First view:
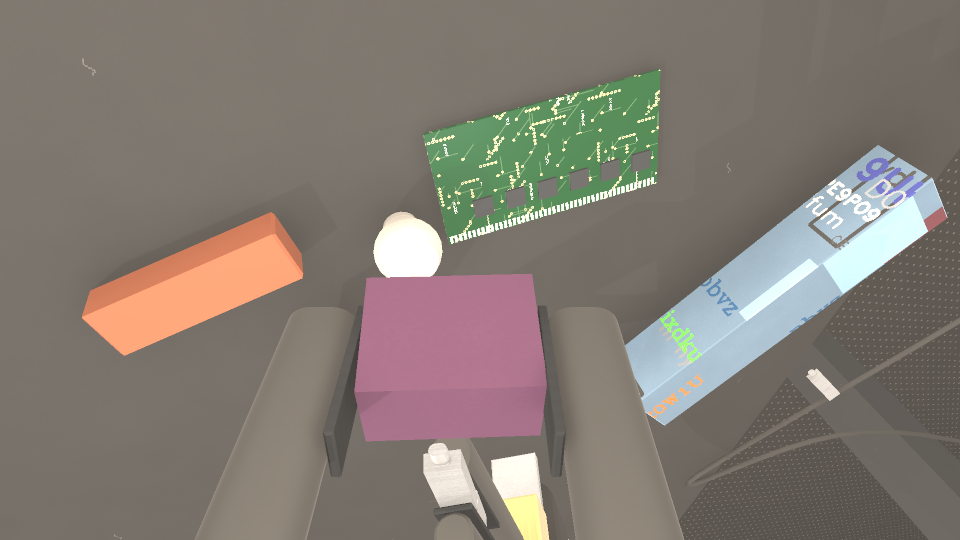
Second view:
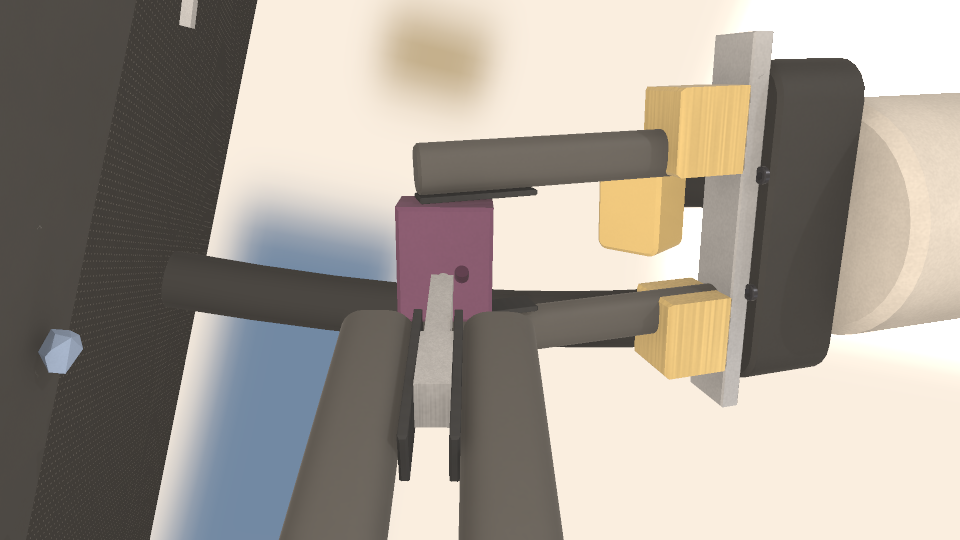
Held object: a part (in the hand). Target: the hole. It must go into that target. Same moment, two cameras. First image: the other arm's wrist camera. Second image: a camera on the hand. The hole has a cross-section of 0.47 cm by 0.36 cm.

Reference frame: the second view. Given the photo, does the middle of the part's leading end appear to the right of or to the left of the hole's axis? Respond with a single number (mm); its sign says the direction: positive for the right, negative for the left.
-4.0

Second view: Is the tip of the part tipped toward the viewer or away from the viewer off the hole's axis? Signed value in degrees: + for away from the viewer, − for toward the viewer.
-10

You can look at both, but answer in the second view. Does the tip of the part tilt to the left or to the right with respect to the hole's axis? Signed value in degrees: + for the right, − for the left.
-1

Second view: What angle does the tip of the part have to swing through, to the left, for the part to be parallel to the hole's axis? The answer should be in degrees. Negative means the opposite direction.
-1

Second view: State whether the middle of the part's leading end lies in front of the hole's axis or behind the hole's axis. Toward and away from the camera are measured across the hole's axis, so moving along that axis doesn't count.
In front

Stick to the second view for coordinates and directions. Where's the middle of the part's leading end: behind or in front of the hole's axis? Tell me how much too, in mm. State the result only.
In front, 5.2 mm
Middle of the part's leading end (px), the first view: (437, 449)
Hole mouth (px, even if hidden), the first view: (463, 401)
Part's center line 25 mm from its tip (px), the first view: (458, 500)
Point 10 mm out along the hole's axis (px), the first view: (463, 430)
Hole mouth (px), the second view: (461, 274)
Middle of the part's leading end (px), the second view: (443, 281)
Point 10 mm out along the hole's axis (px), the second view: (460, 286)
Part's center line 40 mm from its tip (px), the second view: (433, 398)
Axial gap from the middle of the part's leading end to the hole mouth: 23.5 mm
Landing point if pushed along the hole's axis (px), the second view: (447, 252)
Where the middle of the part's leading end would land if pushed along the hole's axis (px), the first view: (432, 386)
